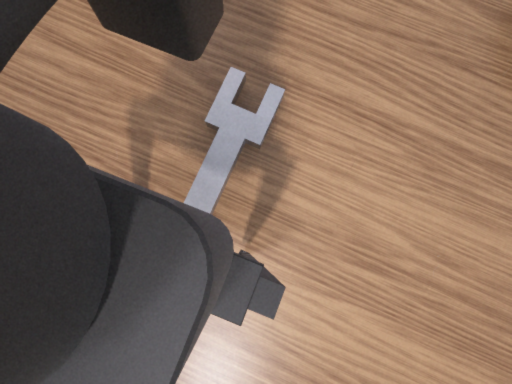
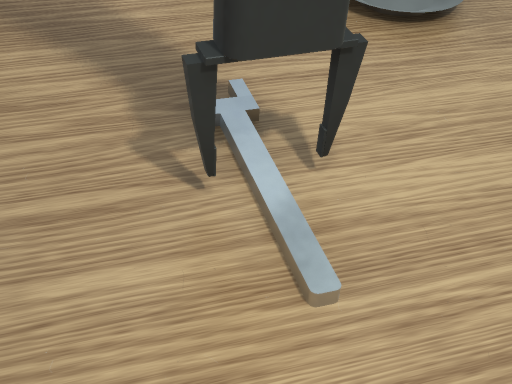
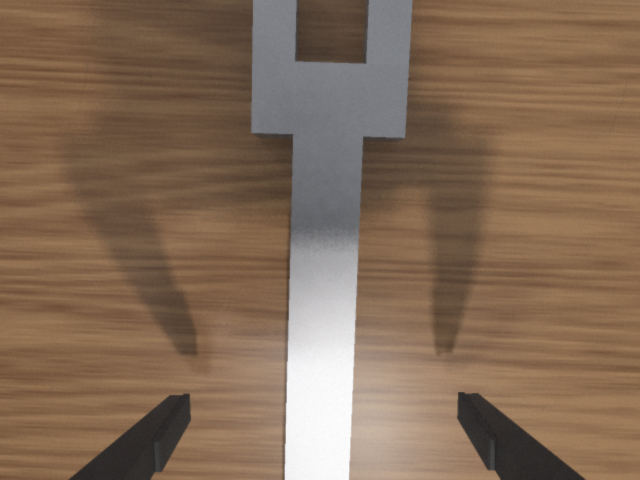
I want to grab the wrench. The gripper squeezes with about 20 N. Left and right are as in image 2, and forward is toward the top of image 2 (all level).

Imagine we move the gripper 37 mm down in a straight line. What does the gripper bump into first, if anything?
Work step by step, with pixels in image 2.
Path of the gripper's tip: [267, 163] to [264, 198]
Height above the table: 22 mm to -15 mm
After 22 mm, a finger hits the table at [314, 172].
Answer: The table
